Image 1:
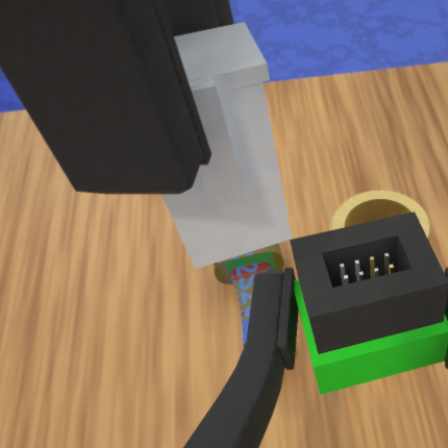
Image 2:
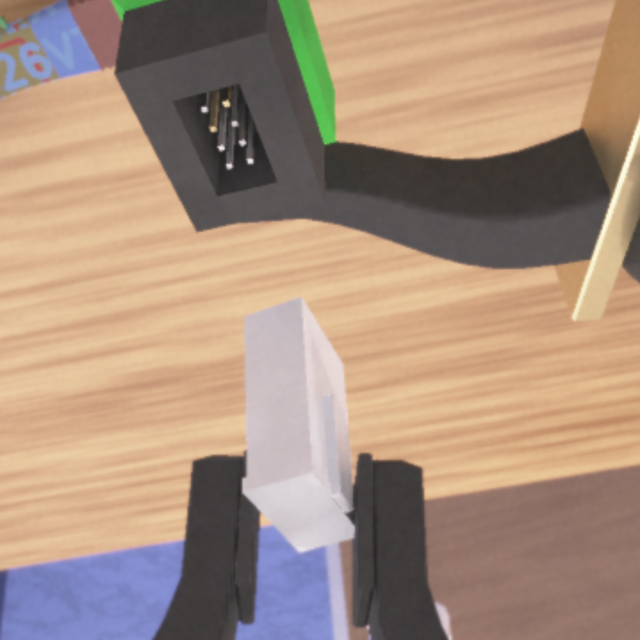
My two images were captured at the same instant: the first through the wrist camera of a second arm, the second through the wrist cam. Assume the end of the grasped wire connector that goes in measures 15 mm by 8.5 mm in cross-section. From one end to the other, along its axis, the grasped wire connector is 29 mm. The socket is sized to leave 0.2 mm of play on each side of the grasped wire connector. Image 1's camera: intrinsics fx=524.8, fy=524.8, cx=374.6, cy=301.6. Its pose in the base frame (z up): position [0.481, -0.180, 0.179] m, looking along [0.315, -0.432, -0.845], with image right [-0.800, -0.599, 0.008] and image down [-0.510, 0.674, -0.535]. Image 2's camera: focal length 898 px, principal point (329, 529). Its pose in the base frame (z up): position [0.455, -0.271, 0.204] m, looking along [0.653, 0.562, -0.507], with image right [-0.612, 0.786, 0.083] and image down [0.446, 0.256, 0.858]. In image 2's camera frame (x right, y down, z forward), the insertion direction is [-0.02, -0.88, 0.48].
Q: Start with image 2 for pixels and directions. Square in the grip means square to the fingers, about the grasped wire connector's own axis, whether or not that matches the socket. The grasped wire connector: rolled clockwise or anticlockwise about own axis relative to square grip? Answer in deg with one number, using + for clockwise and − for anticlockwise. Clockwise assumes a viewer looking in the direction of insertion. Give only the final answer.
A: -24

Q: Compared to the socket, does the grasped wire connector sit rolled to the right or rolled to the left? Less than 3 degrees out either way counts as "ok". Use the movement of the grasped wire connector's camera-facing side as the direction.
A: left

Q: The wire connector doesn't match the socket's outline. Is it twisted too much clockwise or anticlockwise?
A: anticlockwise

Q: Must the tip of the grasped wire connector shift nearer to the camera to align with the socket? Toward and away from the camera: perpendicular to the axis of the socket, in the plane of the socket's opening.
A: yes

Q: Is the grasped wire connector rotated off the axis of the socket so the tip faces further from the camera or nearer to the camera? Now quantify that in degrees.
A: further, 2 degrees

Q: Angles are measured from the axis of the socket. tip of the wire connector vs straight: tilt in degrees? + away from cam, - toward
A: +2°

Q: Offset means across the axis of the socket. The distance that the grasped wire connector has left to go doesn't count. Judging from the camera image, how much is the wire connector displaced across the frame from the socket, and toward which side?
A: 10 mm toward the right

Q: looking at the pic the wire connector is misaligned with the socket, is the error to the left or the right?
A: to the right

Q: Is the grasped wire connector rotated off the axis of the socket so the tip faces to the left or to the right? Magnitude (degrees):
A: left, 3 degrees

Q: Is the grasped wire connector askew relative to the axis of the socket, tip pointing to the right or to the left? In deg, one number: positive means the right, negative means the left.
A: -3

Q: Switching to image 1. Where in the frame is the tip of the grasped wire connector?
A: (237, 235)

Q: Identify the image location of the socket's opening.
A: (366, 260)

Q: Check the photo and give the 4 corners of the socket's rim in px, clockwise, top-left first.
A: (321, 252), (397, 235), (412, 268), (332, 287)

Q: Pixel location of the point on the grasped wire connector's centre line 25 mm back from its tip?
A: (192, 92)

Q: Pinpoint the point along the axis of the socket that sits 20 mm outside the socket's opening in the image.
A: (361, 178)

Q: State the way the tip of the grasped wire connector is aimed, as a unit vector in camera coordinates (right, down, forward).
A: [-0.01, 0.55, 0.83]

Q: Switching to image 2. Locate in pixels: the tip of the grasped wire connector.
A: (295, 339)

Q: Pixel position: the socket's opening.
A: (227, 143)

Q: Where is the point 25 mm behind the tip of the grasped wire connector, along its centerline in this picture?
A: (303, 486)

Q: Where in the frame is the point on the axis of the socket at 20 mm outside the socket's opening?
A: (221, 254)

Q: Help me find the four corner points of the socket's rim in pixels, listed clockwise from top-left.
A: (172, 101), (239, 83), (277, 182), (217, 196)

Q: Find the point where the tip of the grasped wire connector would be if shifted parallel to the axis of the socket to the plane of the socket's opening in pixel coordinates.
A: (295, 254)

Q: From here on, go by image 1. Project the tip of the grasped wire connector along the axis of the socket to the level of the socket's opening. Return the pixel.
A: (259, 298)

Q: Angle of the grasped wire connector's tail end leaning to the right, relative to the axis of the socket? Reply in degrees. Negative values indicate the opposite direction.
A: 1
